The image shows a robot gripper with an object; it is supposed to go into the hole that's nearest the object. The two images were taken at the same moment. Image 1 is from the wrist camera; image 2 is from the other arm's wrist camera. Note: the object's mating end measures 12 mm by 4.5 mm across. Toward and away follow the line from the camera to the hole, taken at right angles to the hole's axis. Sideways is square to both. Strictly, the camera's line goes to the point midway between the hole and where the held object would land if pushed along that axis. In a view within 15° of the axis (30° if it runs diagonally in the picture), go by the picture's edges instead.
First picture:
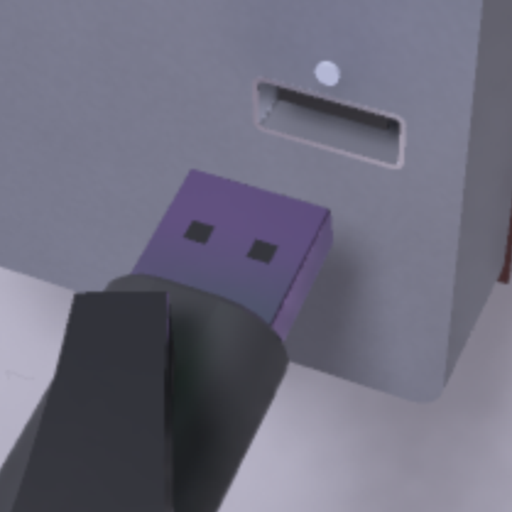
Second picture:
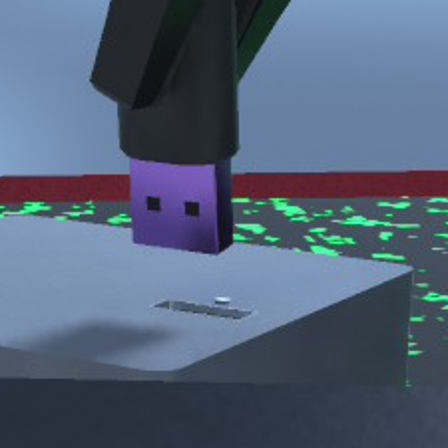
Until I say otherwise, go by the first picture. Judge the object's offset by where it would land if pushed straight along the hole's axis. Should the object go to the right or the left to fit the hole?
It should go to the right.
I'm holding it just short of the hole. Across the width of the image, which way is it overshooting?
To the left.
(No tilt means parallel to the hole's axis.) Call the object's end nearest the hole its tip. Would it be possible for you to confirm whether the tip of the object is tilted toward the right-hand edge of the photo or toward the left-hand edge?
It is tilted toward the left-hand edge.
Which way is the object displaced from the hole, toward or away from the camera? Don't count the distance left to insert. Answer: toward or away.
away
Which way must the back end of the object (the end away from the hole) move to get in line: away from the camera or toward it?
Toward it
